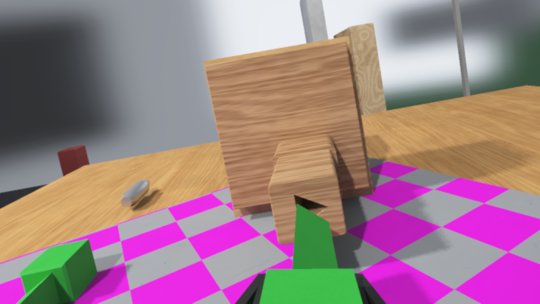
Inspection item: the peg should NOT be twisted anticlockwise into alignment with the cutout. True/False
False
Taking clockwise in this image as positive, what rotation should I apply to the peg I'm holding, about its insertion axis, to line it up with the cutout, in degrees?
-10°
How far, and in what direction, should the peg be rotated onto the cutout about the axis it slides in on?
10 degrees counterclockwise
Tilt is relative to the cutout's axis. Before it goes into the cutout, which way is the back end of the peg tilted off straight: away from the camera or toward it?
The back end is tilted 6° toward the camera.
